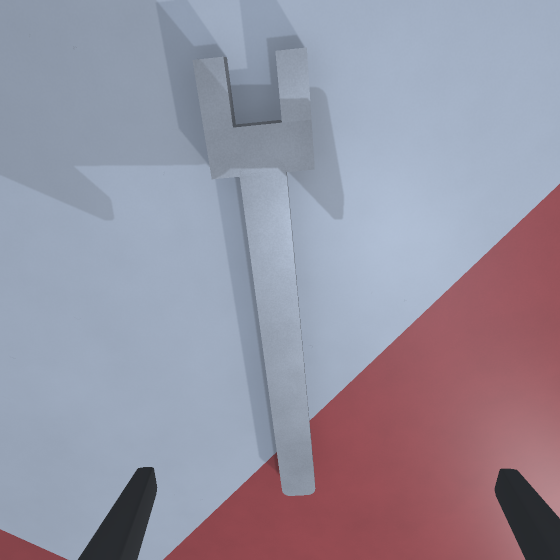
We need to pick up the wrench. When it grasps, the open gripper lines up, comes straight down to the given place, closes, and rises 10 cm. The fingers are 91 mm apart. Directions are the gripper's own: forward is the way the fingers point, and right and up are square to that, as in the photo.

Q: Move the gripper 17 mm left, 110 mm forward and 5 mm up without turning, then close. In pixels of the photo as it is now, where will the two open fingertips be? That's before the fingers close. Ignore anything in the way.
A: (179, 284) and (367, 284)

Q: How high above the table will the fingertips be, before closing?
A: 6 mm

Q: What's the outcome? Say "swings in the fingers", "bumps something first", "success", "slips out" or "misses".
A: success
